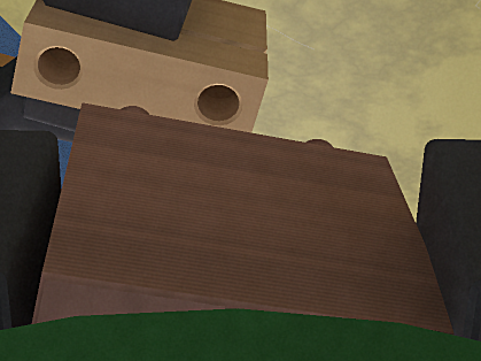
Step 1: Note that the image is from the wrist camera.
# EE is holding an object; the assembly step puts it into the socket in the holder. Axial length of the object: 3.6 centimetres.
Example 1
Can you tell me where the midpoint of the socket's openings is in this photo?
(138, 86)
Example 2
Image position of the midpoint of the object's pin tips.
(225, 138)
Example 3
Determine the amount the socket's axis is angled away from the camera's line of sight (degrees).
32 deg
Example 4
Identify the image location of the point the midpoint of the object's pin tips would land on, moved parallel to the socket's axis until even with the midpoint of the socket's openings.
(228, 74)
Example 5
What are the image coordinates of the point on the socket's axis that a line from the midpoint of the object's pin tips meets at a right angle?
(123, 151)
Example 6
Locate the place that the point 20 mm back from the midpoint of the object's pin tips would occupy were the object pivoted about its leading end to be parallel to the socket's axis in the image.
(219, 250)
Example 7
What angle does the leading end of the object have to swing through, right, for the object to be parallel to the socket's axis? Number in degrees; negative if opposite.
+4
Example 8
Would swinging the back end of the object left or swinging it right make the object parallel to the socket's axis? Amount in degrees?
Left, 4 deg
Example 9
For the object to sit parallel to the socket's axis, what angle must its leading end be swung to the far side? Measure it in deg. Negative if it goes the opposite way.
-5
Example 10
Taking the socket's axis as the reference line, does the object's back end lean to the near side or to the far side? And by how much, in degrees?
Near side, 5 deg
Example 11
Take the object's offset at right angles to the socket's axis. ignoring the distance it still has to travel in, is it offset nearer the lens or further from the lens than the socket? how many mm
nearer the lens, 4 mm
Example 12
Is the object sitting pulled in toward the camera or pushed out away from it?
Pulled in toward the camera, 4 mm.
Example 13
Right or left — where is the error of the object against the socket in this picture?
Right
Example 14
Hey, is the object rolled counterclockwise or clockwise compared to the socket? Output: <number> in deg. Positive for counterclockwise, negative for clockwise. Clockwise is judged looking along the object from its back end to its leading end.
+1
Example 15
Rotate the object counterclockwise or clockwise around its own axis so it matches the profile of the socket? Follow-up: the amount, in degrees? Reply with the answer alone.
Clockwise, 1 deg
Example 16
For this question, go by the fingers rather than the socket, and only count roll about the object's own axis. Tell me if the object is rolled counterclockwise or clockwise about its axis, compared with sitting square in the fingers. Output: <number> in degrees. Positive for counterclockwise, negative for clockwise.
-12
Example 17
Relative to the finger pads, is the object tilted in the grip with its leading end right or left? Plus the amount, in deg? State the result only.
Left, 5 deg
